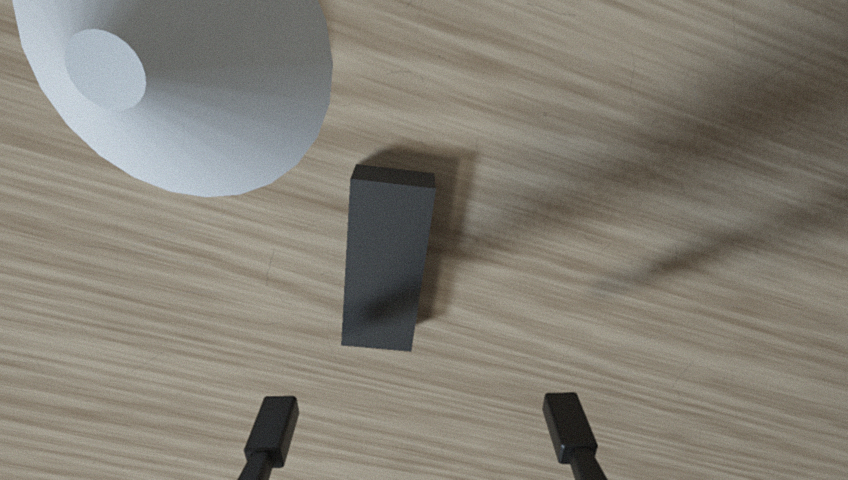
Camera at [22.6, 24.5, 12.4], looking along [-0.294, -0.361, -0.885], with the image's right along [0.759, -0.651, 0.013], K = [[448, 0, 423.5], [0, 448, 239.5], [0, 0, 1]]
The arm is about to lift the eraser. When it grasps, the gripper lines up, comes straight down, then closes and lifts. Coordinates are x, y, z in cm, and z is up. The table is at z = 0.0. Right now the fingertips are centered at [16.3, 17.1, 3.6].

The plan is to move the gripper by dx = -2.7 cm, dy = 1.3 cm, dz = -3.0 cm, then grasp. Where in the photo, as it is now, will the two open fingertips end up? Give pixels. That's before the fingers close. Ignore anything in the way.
[238, 351] and [434, 348]

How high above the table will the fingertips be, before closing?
0.6 cm

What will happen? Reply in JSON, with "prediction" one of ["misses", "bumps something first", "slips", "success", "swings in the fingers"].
{"prediction": "misses"}
